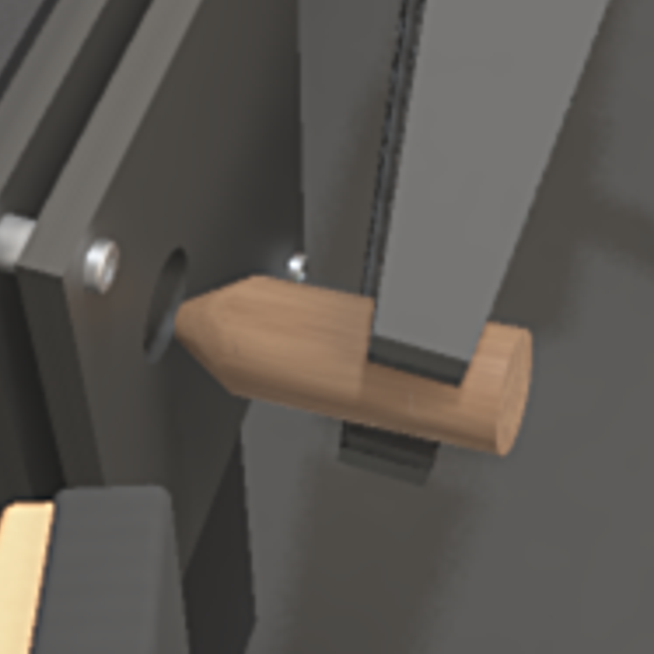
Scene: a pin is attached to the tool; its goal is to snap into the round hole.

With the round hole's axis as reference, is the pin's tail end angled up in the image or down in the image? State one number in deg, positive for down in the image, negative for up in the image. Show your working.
Tip at x=182, y=320
30 mm back along its center line: x=459, y=380
If it were straight, that would be at x=464, y=392
The difference has a component of 10.8 px up in the image
At about 10.2 px/mm, that's 10.8 / 10.2 = 1.1 mm
Its tail end leans asin(1.1 / 30) = 2° that way, so its tip points down in the image
Answer: -2

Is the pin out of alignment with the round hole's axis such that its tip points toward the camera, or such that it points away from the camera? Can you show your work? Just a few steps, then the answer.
If it were straight, the pin would be seen about 76° from end-on
It's seen about 67° from end-on
Its tail end leans 76 - 67 = 9° toward the camera, so its tip points away from the camera
Answer: away

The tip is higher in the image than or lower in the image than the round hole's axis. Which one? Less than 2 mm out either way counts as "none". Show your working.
Tip at x=182, y=320, round hole at x=166, y=305
Gap along the axis ≈ 2.3 mm
Pushed straight in, it lands at x=162, y=315
Its miss has a component of 10.9 px down in the image
Scale that way ≈ 9.69 px/mm
Offset = 10.9 / 9.69 = 1.1 mm
Answer: none

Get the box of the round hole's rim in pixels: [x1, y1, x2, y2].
[144, 246, 187, 364]

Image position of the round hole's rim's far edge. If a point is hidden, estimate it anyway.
x=180, y=309

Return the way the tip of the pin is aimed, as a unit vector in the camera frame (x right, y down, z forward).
[-0.93, -0.15, 0.34]

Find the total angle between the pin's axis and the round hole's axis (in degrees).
9 degrees
